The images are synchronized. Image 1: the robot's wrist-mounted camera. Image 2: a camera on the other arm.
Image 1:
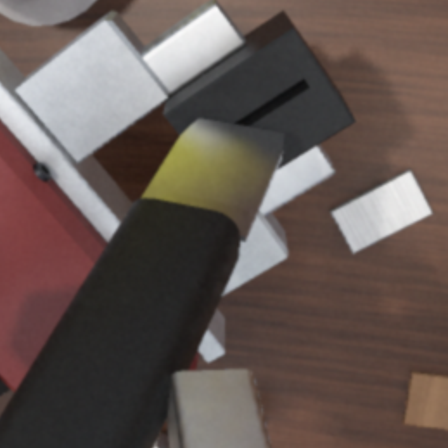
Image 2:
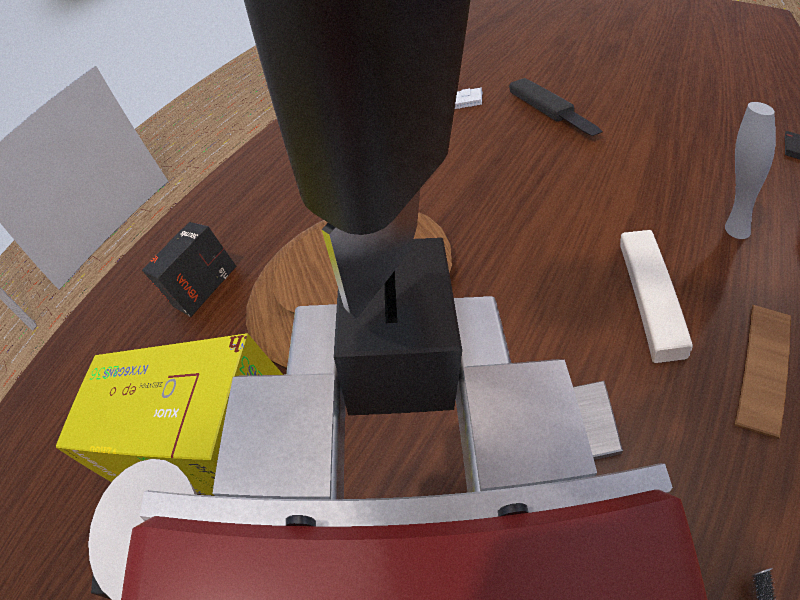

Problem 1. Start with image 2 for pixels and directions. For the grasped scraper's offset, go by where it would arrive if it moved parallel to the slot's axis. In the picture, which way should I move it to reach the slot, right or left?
right
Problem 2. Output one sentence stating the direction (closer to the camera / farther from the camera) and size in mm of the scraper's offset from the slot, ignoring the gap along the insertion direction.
The scraper is 5 mm closer to the camera.
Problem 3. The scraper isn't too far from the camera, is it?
No, it isn't.
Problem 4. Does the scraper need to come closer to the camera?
No.
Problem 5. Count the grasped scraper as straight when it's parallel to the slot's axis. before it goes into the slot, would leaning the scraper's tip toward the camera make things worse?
no
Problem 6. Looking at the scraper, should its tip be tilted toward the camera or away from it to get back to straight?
toward
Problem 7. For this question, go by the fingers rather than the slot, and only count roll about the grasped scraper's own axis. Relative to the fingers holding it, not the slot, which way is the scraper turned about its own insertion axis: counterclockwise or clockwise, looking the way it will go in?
Counterclockwise
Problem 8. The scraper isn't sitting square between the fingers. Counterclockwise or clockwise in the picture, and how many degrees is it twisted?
Counterclockwise, 6°
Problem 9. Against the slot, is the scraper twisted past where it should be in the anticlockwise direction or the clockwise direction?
clockwise
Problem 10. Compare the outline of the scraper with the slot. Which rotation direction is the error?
Clockwise
